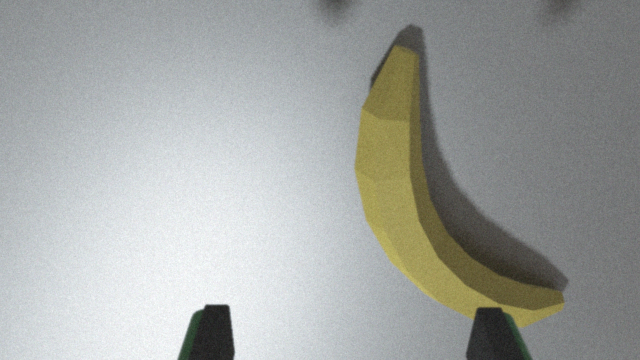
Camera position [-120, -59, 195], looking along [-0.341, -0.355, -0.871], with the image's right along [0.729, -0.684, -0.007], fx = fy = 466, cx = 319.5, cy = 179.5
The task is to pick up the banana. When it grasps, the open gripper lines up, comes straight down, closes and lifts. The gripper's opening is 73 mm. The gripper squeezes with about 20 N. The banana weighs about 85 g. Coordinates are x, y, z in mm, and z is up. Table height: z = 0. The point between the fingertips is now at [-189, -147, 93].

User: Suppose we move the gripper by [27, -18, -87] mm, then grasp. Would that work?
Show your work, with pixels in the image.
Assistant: Open fingertips: [331, 177] and [489, 179]
Their height above the table: 6 mm
Way in: clear.
The fingers overlap it by 20 mm from their tips.
Width at the pads: 35 mm
Once gripped, the pads press on it head-on.
Weight: about 85 g
Center of mass: [436, 235], 38 mm horizontally from the middle of where it's gripped
The pads can hold that.
Answer: Yes

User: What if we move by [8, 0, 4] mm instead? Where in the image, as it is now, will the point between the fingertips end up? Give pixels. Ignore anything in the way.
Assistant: [374, 328]

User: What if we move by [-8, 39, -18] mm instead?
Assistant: [247, 234]

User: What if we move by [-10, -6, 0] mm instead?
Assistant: [340, 354]

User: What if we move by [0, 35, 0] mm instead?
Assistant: [269, 265]

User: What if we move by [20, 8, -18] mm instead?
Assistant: [377, 245]
